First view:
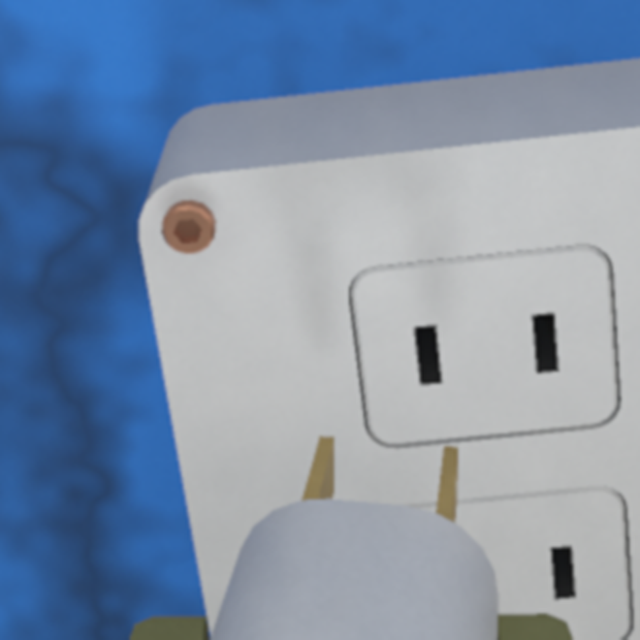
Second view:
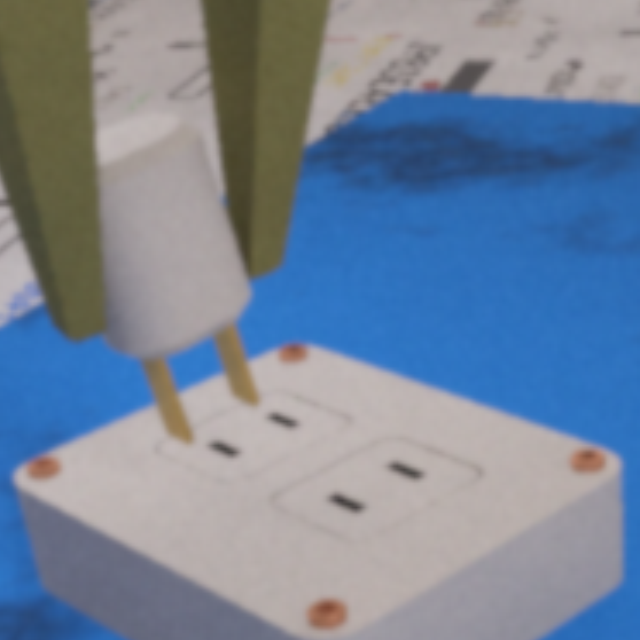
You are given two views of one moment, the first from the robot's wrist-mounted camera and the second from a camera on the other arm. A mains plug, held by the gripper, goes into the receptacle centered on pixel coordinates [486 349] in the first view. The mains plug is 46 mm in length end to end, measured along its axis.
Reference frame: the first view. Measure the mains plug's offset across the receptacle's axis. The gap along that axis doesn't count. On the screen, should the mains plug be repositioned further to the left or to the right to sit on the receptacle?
It should be repositioned further to the right.
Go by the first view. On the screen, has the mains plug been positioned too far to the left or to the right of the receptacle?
It has been positioned too far to the left.
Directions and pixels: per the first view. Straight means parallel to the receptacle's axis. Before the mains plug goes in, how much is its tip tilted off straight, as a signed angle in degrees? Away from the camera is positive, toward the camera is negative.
+3.1°
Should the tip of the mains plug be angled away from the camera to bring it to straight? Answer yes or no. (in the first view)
no
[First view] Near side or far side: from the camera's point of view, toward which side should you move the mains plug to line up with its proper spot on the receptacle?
Near side
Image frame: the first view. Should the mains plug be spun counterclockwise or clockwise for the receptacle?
Counterclockwise
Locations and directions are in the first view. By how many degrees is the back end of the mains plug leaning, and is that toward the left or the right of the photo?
7.9°, toward the left.
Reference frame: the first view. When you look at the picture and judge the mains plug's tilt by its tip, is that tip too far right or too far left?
The tip is too far right.
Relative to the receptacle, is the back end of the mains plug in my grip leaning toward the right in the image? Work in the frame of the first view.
No
